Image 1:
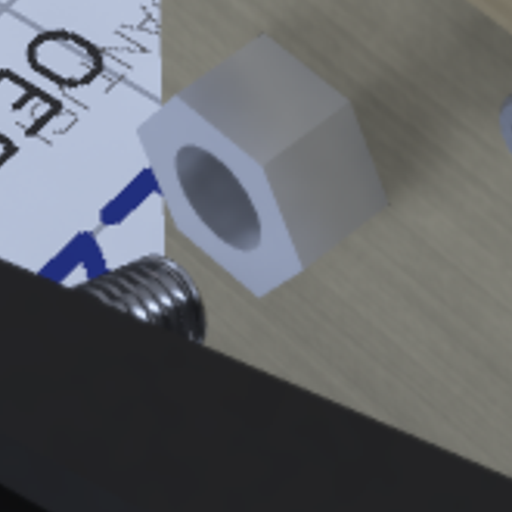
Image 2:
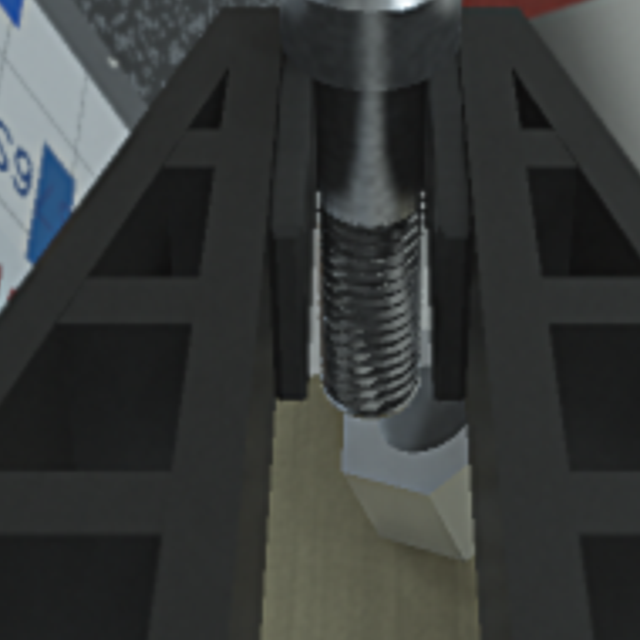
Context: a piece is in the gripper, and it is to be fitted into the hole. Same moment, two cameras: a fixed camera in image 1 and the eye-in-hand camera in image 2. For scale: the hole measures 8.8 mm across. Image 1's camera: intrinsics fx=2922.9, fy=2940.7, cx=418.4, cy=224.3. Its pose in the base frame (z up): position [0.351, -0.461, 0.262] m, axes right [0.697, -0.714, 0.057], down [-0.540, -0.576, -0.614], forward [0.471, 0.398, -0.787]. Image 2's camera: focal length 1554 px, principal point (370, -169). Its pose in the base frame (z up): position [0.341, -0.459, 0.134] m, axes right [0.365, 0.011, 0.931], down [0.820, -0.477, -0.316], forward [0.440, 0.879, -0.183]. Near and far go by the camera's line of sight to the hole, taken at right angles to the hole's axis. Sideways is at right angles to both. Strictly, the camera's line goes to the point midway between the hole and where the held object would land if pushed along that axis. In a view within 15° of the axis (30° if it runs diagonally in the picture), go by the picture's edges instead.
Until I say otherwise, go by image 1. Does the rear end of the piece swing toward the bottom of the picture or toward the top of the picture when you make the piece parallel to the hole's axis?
Down
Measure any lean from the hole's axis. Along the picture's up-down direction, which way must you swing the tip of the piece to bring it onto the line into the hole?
Upward
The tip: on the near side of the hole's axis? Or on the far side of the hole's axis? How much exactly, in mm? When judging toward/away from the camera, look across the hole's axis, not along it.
0.2 mm to the near side
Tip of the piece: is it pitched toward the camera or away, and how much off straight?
Away, 18.8°
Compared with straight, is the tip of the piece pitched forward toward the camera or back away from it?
The tip is pitched back away from the camera.
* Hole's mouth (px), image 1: (217, 198)
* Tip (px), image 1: (168, 307)
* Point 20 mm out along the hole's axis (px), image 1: (0, 358)
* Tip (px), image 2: (370, 382)
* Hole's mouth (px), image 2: (426, 406)
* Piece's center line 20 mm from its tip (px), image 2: (370, 187)
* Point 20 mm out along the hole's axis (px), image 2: (336, 237)
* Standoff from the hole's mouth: 8.1 mm
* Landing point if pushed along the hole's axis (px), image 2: (406, 448)
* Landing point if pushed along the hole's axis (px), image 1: (253, 244)
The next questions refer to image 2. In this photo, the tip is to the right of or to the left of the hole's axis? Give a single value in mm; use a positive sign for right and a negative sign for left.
-3.0
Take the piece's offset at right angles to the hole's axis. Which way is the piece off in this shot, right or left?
It's off to the left.
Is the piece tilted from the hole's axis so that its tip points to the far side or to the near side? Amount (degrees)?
8.1 deg to the far side
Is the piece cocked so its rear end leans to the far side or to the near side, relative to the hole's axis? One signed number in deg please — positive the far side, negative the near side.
-8.1
